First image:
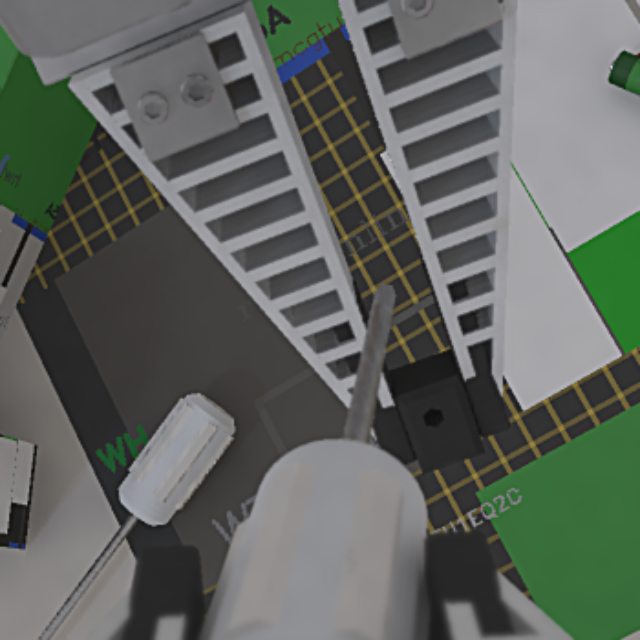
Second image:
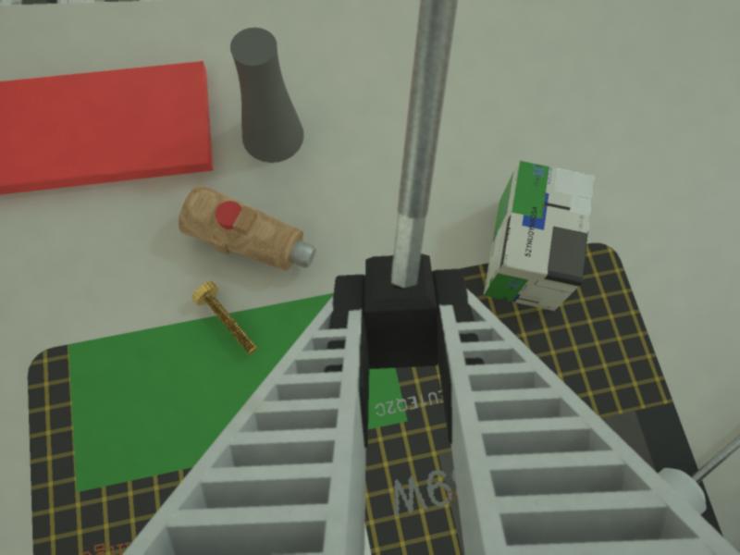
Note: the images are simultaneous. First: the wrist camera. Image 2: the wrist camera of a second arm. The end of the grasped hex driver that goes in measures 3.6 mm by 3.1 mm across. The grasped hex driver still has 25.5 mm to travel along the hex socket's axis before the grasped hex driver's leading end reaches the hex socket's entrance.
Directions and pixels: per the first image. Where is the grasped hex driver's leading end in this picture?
(385, 292)
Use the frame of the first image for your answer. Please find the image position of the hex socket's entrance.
(433, 417)
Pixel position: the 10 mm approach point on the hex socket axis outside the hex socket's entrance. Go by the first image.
(439, 438)
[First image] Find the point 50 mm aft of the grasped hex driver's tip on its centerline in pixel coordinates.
(360, 416)
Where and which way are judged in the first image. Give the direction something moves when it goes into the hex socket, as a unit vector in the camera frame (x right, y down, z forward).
[0.00, -0.49, 0.87]
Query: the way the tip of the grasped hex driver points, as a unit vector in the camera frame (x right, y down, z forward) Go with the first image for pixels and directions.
[0.14, -0.51, 0.85]
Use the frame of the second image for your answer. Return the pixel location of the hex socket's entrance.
(403, 283)
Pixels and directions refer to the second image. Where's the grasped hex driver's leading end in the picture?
(403, 280)
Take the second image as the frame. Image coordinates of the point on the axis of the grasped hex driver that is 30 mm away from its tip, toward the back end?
(435, 32)
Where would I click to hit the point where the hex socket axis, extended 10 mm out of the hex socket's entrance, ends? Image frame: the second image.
(400, 238)
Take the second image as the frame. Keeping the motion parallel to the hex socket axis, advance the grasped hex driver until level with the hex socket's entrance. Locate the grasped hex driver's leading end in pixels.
(411, 424)
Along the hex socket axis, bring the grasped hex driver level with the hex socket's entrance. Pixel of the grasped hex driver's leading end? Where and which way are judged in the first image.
(375, 250)
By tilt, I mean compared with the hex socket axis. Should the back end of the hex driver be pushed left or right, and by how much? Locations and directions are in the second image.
Left, 8°
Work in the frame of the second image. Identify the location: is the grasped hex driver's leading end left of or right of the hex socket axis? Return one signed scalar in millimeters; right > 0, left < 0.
+0.1
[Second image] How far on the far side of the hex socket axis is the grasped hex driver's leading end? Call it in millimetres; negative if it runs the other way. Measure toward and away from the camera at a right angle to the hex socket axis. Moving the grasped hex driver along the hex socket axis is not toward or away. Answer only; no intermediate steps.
-36.9
